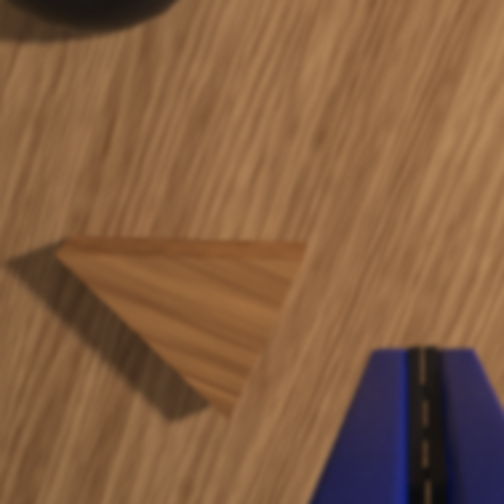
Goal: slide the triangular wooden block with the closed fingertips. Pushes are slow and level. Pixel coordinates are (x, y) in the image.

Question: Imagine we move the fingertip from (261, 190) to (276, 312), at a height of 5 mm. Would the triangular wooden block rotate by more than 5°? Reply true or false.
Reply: true
